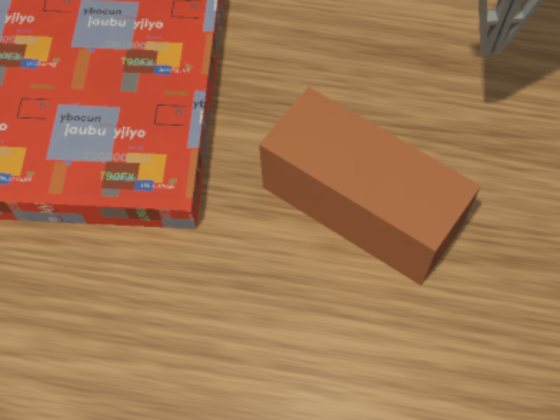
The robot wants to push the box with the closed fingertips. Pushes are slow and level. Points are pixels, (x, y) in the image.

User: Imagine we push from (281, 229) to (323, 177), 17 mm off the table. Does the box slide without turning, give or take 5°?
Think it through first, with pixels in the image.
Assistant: In the image, it goes mostly up.
The center of mass is at (365, 186). Projected to the push's height, it's at (364, 193).
The push's line passes left of the center of mass.
Pushing up, left of the center of mass, turns it clockwise.
Answer: No.
